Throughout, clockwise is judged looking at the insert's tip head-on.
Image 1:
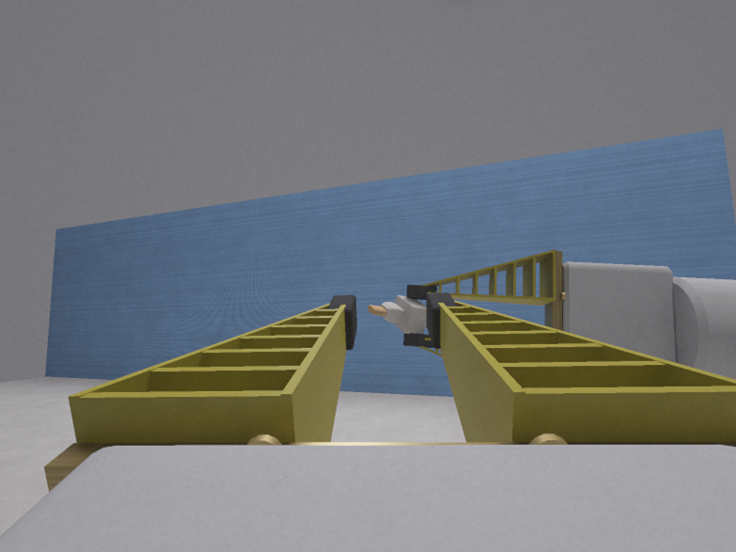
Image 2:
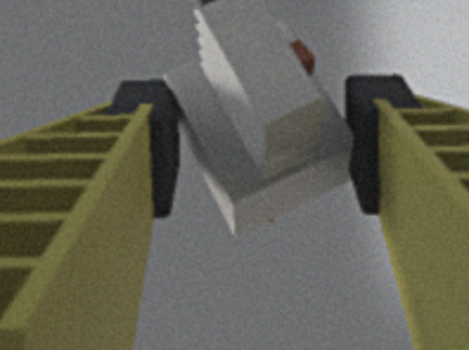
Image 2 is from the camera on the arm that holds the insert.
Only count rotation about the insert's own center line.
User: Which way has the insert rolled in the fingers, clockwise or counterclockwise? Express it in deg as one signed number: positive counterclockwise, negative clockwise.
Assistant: -25.8
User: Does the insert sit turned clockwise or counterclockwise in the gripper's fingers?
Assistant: clockwise
